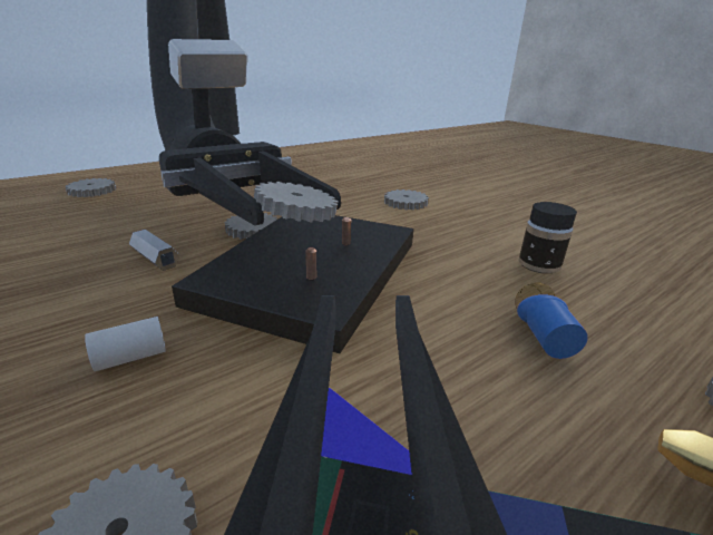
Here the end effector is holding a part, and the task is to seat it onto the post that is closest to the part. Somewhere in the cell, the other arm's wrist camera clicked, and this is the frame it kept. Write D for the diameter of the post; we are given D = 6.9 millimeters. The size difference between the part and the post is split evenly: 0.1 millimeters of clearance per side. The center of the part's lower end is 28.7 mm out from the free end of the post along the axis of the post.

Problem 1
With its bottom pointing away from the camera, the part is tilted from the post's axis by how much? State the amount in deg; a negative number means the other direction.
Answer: -2
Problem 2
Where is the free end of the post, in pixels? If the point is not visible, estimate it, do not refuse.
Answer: (311,248)
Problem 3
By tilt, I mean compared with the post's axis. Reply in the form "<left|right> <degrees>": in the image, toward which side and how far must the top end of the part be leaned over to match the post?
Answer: left 10
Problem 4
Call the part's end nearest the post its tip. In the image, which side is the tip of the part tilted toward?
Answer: Left
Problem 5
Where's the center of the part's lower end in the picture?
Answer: (295,207)
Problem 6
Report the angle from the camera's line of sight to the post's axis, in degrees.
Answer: 65°
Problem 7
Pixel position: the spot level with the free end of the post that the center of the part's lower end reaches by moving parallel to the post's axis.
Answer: (296,249)
